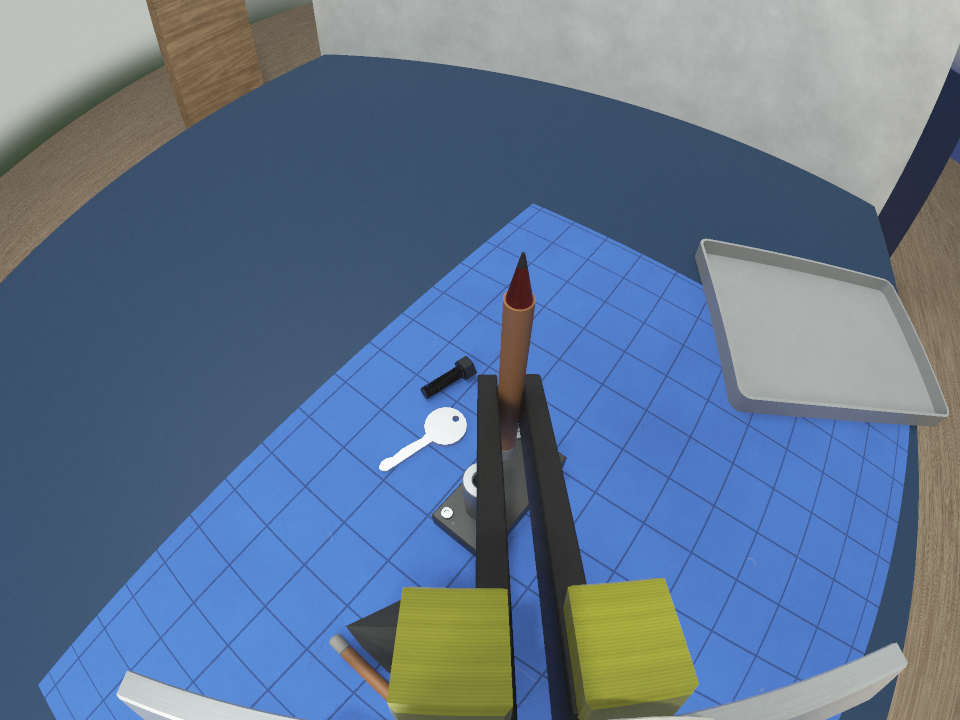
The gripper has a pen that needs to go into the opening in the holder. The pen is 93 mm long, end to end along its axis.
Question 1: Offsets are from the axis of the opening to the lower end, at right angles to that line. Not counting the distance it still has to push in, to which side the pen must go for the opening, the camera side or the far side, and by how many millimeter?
To the far side, 1.3 mm.

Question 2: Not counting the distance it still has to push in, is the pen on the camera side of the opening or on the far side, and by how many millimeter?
On the camera side, 1.3 mm.

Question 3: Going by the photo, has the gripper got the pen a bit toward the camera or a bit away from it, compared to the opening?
A bit toward the camera, 1.3 mm.

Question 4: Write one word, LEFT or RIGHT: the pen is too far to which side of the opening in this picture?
RIGHT

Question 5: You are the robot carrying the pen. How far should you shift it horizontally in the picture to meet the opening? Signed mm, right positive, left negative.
-7.9 mm

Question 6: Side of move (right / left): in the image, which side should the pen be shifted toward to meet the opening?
Left
